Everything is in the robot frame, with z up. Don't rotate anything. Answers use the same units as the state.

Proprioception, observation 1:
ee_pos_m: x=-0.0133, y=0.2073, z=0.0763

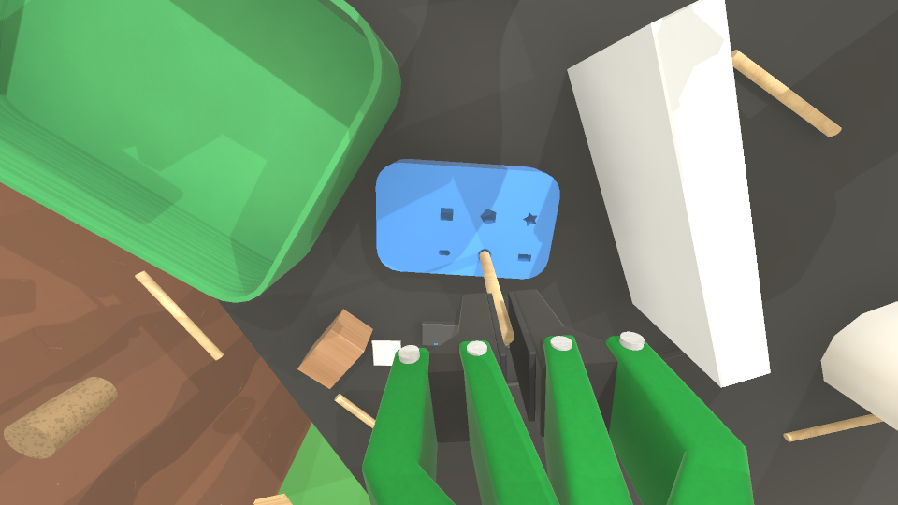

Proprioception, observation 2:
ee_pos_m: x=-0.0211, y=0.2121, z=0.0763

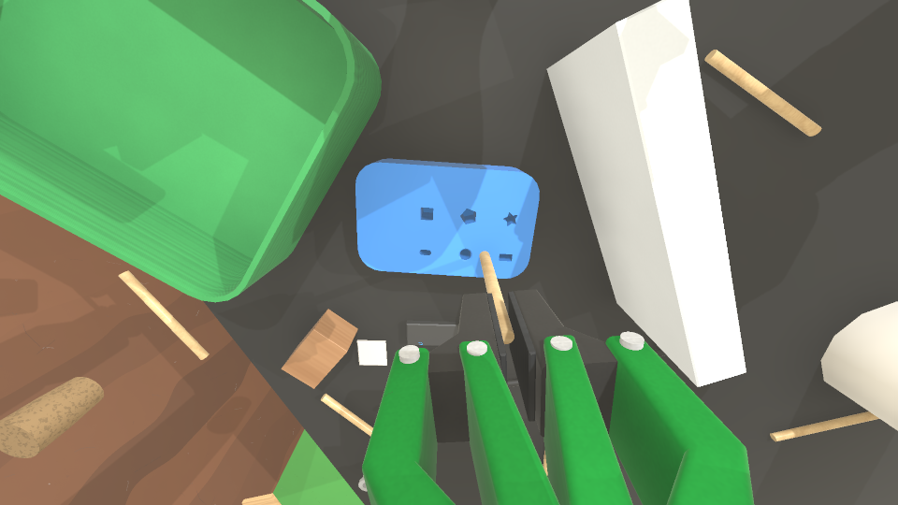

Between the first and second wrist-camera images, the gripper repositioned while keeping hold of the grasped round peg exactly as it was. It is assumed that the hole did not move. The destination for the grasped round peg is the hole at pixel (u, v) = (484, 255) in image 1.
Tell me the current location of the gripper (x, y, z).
x=-0.0211, y=0.2121, z=0.0763

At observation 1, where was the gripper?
x=-0.0133, y=0.2073, z=0.0763
